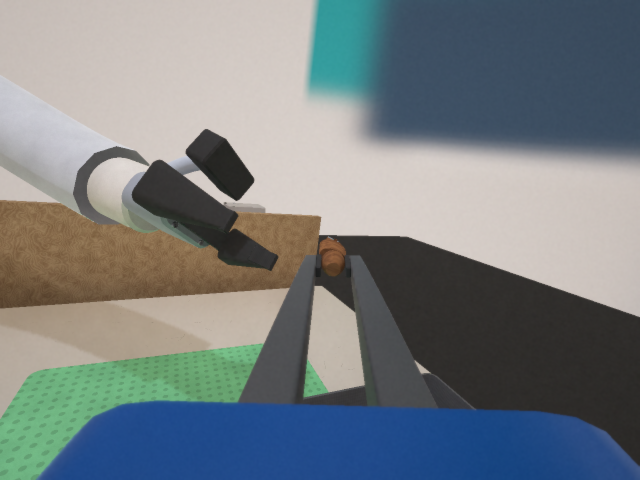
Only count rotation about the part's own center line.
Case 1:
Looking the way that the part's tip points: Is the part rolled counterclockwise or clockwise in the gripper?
Clockwise

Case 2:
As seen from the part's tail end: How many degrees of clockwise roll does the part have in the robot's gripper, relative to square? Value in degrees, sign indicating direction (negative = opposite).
25

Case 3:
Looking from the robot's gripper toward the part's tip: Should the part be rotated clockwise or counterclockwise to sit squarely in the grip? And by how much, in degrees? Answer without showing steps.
Counterclockwise, 25°
